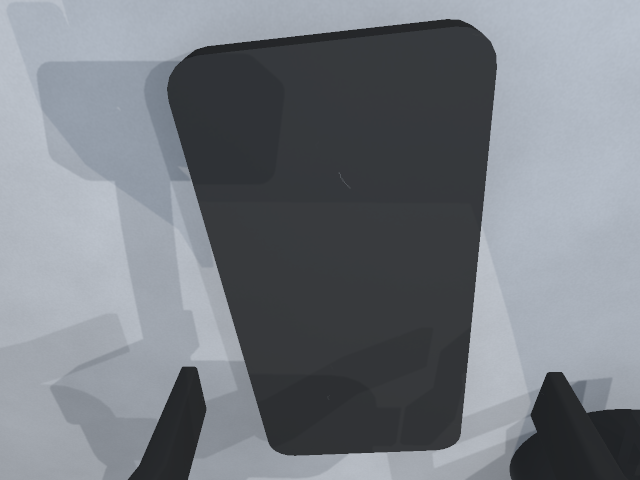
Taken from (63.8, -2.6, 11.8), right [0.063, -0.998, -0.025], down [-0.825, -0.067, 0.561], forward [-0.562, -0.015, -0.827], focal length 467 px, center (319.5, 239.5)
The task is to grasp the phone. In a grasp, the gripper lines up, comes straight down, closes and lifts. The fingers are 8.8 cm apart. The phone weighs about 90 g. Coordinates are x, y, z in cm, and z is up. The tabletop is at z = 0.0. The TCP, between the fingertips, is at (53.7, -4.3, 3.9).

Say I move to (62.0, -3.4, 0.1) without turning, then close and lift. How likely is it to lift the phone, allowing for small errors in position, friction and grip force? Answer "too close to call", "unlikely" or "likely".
unlikely

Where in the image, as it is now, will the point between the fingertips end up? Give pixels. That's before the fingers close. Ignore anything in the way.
(361, 17)

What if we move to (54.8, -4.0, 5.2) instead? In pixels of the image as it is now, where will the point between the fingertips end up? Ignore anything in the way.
(362, 409)

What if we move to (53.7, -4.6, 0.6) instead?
(370, 308)
